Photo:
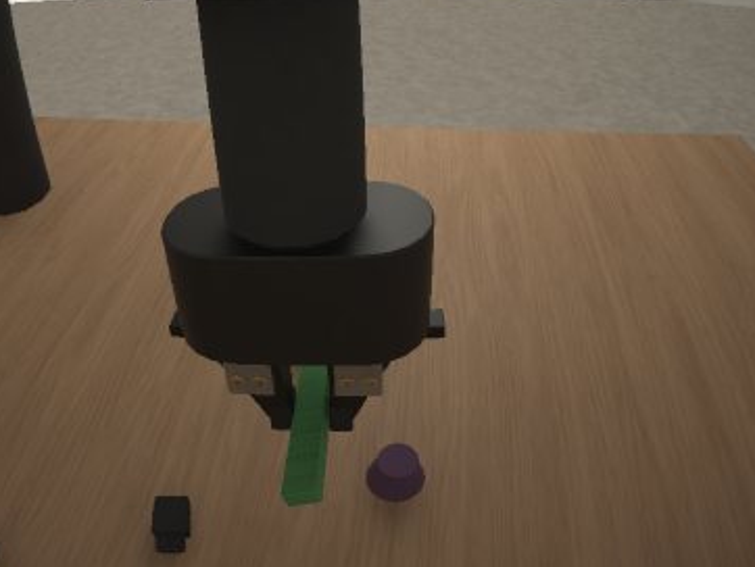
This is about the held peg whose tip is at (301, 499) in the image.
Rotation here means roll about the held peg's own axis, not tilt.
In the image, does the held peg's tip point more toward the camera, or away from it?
Toward
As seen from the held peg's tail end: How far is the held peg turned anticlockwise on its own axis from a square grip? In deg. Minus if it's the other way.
-17
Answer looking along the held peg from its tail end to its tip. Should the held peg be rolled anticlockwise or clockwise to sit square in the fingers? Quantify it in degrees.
Anticlockwise, 17 degrees
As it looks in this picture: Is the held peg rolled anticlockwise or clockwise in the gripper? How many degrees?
Anticlockwise, 17 degrees
